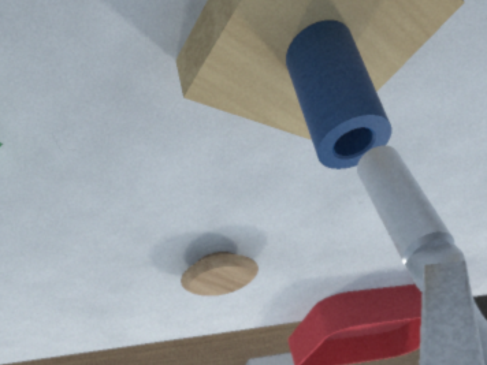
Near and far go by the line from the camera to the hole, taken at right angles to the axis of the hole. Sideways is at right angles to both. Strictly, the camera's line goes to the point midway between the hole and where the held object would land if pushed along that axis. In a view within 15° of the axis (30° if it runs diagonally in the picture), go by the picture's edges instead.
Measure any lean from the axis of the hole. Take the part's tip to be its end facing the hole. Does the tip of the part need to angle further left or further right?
Further right

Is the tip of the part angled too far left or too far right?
Too far left

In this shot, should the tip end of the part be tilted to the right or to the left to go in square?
It should be tilted to the right.

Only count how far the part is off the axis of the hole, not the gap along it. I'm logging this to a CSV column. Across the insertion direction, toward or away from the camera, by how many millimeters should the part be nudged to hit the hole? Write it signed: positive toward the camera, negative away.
-7.6

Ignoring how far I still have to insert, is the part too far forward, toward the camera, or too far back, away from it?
It's too far forward.

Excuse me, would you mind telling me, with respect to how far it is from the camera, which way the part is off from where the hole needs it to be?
Too near the camera

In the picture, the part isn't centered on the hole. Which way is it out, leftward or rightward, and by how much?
Rightward, 3.9 mm

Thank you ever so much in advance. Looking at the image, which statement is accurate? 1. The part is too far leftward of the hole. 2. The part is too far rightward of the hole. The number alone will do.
2

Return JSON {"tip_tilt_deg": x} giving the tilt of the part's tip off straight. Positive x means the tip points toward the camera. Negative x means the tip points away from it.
{"tip_tilt_deg": -17}

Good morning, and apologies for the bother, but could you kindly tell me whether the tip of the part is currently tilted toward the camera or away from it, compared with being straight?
Away
